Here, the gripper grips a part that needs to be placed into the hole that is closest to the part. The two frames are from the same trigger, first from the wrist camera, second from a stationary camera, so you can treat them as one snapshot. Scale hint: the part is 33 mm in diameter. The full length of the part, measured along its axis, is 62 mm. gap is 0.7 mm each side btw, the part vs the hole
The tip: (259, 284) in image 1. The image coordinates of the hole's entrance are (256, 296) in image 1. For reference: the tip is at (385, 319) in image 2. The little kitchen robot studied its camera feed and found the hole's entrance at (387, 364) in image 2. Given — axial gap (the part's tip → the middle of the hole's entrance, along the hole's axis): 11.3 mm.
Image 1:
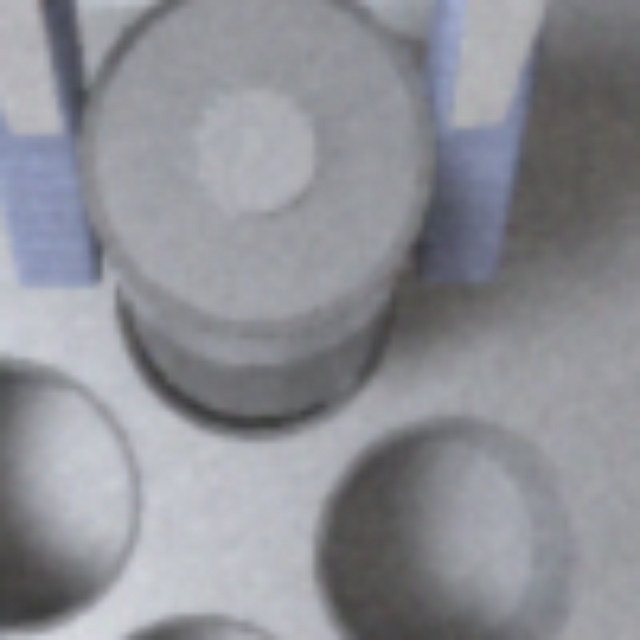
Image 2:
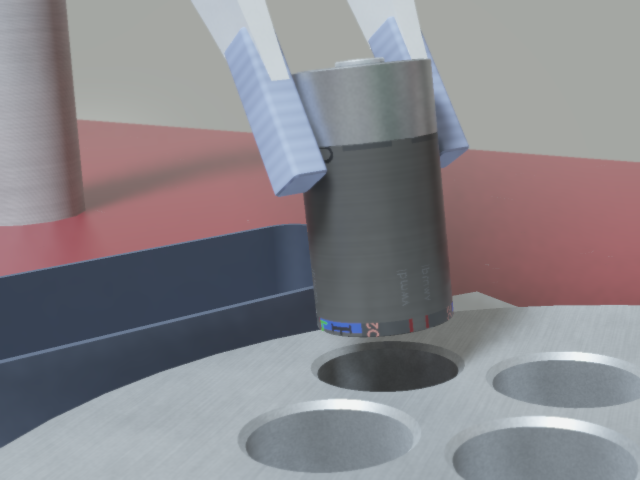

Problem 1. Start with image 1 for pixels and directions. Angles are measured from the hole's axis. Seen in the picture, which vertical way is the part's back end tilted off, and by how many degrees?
Up, 4°
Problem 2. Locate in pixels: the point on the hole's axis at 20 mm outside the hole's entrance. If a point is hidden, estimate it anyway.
(259, 278)
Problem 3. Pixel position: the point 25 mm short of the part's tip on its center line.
(258, 241)
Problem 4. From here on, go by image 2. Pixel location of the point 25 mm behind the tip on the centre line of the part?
(375, 218)
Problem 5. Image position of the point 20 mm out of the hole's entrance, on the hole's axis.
(384, 285)
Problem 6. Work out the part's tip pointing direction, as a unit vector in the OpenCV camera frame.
[0.11, 0.98, 0.15]
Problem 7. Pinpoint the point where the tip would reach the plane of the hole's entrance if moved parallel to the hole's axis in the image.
(387, 364)
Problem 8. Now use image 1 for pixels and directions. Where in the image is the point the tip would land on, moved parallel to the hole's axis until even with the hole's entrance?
(257, 294)
